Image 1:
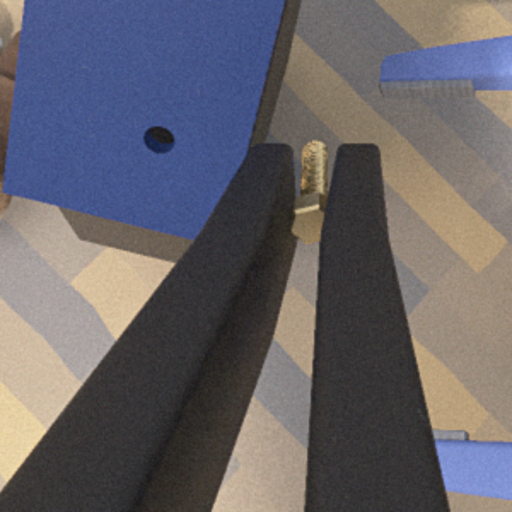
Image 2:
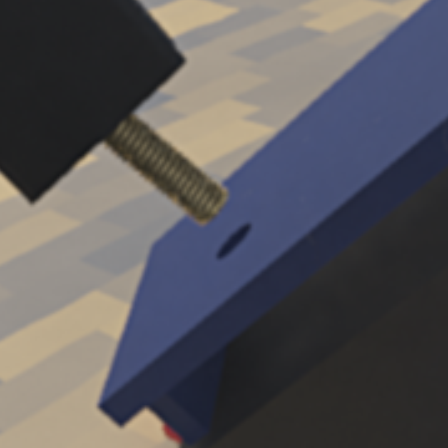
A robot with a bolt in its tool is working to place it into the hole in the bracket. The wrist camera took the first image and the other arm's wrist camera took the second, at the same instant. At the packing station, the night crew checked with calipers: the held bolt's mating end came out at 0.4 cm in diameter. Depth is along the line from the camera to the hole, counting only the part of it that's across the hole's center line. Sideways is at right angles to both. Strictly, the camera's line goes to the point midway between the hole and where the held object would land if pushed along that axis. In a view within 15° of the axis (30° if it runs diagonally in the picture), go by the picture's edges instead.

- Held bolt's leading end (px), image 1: (315, 150)
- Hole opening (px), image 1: (159, 140)
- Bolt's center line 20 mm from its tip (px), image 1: (313, 226)
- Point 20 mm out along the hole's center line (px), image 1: (125, 200)
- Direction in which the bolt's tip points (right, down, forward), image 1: [-0.08, -0.51, 0.86]
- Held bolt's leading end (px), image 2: (214, 208)
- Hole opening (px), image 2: (233, 241)
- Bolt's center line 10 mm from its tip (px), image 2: (127, 137)
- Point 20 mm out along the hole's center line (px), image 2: (101, 114)
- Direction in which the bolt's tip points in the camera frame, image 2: [0.76, 0.56, 0.33]
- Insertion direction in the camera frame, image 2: [0.72, 0.64, 0.27]
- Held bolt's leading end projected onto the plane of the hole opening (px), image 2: (297, 288)
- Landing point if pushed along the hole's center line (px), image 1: (321, 121)

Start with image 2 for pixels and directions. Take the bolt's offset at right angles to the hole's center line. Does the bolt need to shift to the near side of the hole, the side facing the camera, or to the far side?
far

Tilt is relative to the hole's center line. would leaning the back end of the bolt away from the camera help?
yes

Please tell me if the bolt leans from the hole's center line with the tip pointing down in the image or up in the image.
Up

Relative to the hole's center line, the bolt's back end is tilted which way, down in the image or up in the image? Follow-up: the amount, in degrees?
Down, 4 degrees
